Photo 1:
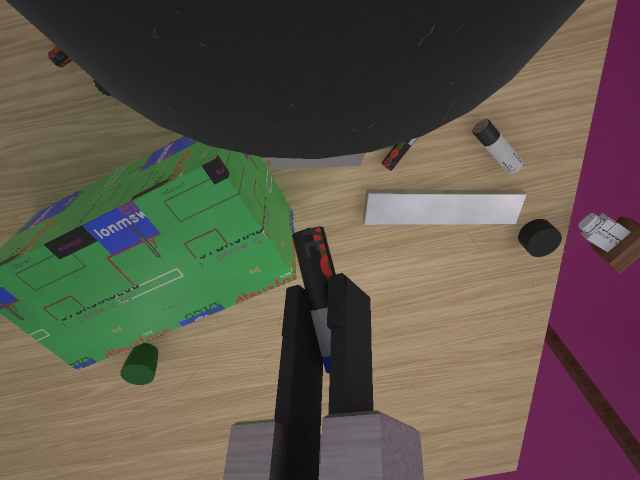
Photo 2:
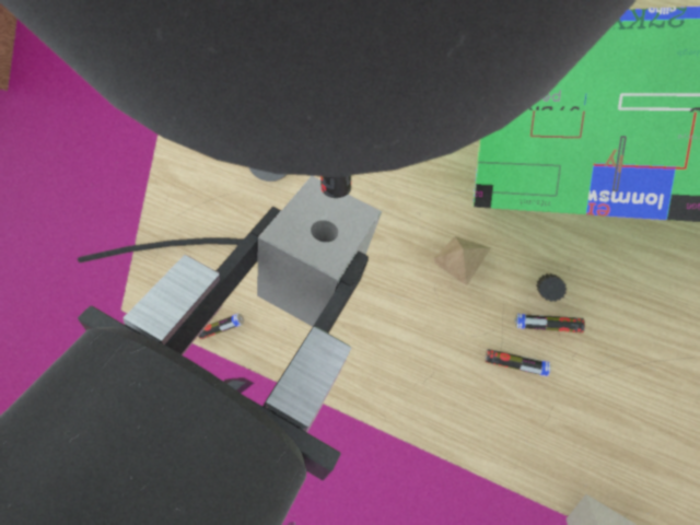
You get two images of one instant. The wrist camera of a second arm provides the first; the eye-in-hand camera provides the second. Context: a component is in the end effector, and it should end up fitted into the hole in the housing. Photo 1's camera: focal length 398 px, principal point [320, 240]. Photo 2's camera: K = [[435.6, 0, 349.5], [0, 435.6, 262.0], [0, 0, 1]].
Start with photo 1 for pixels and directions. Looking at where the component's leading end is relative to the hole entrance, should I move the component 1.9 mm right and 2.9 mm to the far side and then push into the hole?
Not yet. Swing the component's rear end 12° left, pivoting on its tip. Then make that move, and slide it straight in.
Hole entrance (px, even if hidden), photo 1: [309, 148]
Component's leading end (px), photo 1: [307, 230]
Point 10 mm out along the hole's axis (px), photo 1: [310, 177]
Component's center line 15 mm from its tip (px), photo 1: [319, 276]
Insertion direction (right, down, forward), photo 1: [-0.05, -0.99, 0.10]
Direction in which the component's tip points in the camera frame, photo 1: [-0.25, -0.96, 0.12]
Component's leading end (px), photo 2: [336, 188]
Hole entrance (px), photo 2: [324, 231]
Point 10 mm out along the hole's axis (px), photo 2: [328, 214]
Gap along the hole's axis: 28.0 mm
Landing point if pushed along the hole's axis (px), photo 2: [325, 237]
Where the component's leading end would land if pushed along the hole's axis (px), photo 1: [303, 145]
